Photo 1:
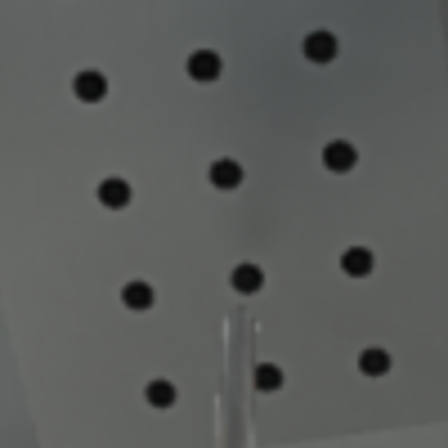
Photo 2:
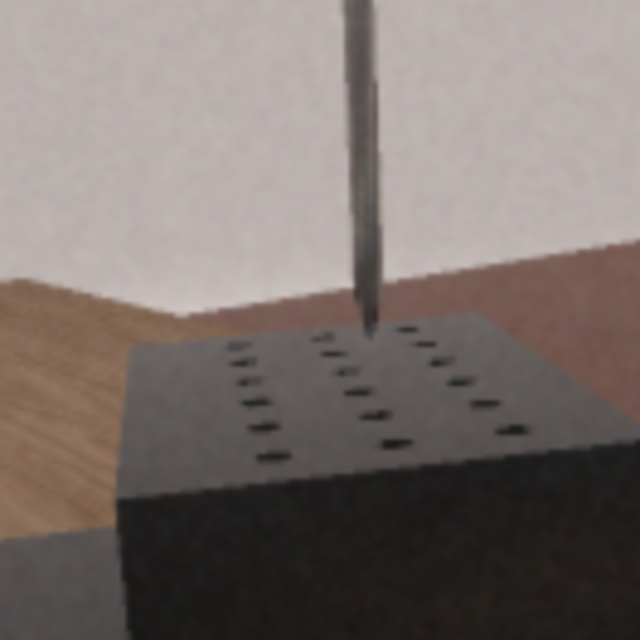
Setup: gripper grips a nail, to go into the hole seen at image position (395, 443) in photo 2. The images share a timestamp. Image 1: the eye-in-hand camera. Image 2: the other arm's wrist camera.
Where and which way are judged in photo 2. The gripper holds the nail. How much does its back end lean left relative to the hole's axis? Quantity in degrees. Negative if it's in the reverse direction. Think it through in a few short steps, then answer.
Tip at (370, 339)
30 mm back along its center line: (360, 68)
If it were straight, that would be at (351, 69)
The difference has a component of 9.0 px right
At about 9.12 px/mm, that's 9.0 / 9.12 = 1.0 mm
Its back end leans asin(1.0 / 30) = 2° that way, so its tip points left
Answer: -2
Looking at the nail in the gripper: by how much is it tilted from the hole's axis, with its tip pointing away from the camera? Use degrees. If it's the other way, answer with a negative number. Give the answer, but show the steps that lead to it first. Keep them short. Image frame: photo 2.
If it were straight, the nail would be seen about 79° from end-on
It's seen about 79° from end-on
Its back end leans 79 - 79 = 0°
Answer: 0
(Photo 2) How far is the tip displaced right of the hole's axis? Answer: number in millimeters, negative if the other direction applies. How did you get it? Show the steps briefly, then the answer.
Tip at (370, 339), hole at (395, 443)
Gap along the axis ≈ 8.8 mm
Pushed straight in, it lands at (375, 415)
Its miss has a component of 17.8 px left
Scale that way ≈ 9.12 px/mm
Offset = 17.8 / 9.12 = 2.0 mm
Answer: -2.0
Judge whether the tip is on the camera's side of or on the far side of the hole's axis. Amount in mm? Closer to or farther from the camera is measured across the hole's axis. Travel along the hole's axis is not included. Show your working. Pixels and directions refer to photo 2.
Photo 2: tip at (370, 339), hole at (395, 443)
Photo 1: tip at (241, 306), hole at (267, 378)
Let g be the gap along the axis, d the offset away from photo 2's camera, and s the offset to the right in photo 2
s ≈ -2.0 mm
In photo 2 it looks 11.8 mm out along the axis: 0.97 g + 0.26 d = 11.8
In photo 1 it looks -7.5 mm out along the axis: 0.44 g - 0.89 d - 0.11 s = -7.5
Solving: g = 8.7 mm, d = 13.0 mm
Answer: Far side, 13.0 mm
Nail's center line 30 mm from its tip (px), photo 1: (234, 433)
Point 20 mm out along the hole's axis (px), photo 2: (382, 253)
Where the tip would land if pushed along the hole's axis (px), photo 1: (245, 275)
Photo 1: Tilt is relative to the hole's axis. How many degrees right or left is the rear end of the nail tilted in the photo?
2° right.
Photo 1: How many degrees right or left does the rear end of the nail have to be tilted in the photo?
2° left.
